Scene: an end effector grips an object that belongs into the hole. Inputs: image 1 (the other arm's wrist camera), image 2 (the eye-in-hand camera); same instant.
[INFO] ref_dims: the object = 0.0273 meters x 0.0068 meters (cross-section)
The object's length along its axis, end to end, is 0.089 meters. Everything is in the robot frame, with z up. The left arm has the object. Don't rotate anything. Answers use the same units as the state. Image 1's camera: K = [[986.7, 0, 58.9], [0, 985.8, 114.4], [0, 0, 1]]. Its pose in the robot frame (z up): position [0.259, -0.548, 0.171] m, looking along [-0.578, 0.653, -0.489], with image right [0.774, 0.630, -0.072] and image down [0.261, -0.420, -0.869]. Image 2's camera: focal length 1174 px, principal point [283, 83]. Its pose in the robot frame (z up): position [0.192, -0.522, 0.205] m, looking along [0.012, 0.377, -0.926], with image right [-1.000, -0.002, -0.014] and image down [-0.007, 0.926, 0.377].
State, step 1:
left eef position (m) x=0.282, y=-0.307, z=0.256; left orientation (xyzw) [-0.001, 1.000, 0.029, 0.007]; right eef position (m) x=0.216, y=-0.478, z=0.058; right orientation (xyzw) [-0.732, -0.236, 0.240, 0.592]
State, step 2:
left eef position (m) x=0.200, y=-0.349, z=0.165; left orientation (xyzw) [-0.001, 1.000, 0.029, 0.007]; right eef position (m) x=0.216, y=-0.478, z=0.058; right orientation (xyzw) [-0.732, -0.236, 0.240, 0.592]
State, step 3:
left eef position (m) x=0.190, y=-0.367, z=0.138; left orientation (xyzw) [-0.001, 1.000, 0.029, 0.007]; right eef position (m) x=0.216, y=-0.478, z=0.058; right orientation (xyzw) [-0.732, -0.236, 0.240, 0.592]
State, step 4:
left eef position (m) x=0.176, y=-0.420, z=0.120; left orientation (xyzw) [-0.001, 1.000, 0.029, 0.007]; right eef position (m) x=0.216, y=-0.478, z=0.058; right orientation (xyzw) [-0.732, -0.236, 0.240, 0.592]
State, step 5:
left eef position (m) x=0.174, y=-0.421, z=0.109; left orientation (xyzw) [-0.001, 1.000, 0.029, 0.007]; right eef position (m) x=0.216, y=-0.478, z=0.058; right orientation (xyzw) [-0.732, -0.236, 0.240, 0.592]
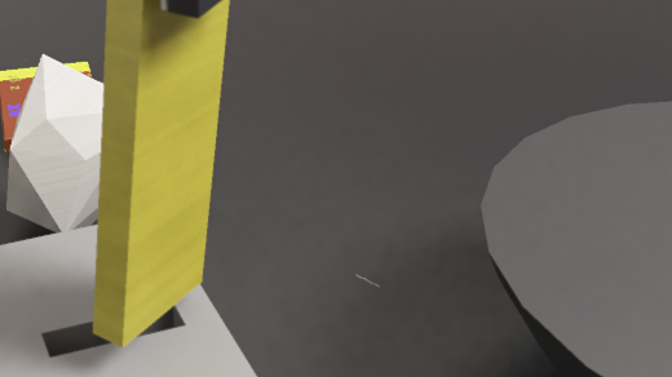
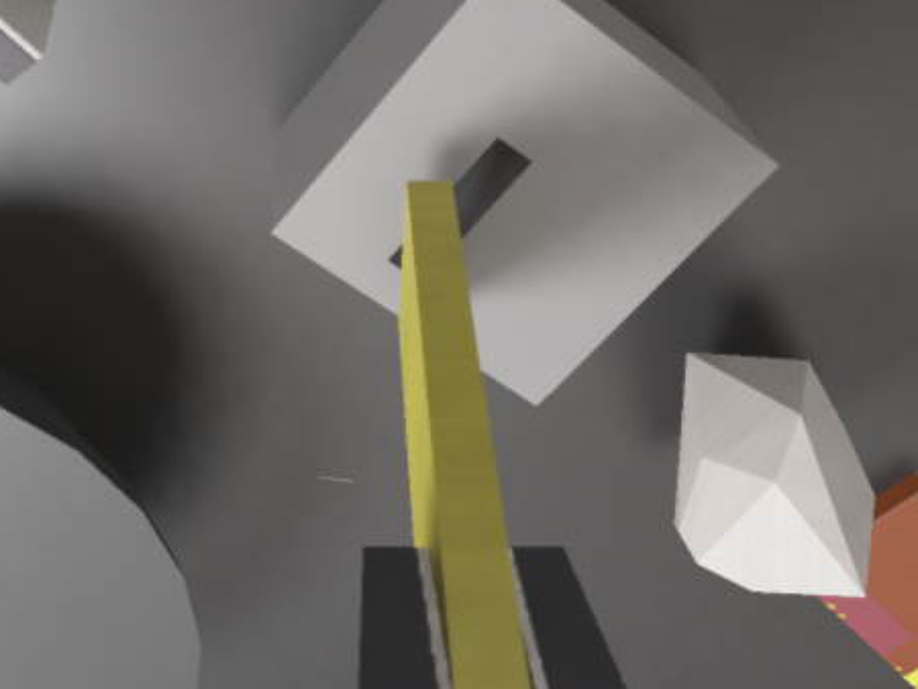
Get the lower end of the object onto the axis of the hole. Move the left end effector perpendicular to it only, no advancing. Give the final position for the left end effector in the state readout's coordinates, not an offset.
x=0.168, y=-0.425, z=0.109
